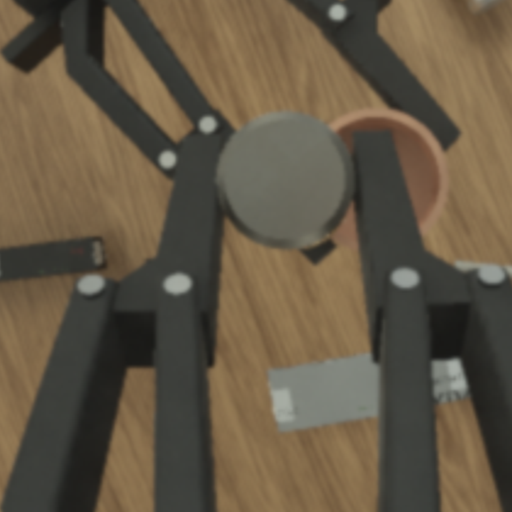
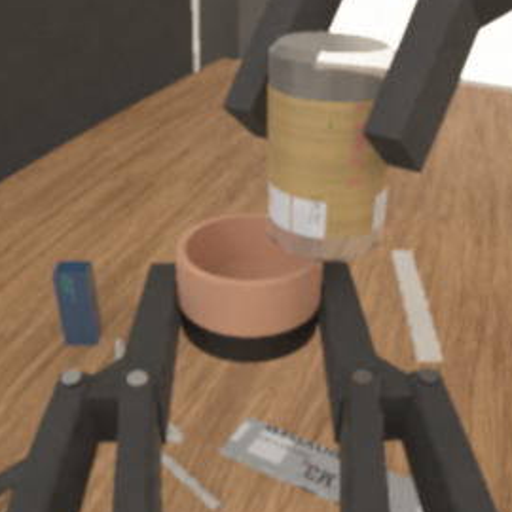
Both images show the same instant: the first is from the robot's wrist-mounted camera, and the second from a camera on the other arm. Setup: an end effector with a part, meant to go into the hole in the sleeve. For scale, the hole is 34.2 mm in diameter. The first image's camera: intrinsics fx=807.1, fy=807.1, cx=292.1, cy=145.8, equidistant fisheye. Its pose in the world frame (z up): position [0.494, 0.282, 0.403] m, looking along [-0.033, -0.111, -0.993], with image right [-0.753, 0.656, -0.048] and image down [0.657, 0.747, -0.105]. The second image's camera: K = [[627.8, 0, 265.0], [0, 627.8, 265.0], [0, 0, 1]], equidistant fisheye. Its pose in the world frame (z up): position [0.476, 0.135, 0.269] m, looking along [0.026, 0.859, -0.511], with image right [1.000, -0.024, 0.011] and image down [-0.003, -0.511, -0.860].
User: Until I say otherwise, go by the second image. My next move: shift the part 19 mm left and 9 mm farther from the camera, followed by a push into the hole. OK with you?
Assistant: Yes. It's already straight, so go ahead.
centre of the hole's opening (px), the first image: (376, 180)
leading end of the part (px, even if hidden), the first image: (296, 194)
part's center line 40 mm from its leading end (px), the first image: (286, 182)
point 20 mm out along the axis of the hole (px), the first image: (380, 174)
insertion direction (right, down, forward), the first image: [0.05, 0.11, 0.99]
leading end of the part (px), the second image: (325, 236)
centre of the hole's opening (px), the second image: (249, 245)
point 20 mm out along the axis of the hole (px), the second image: (249, 175)
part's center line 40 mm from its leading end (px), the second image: (332, 75)
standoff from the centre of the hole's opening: 9 mm
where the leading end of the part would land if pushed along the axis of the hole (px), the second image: (323, 266)
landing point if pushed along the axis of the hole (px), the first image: (297, 196)
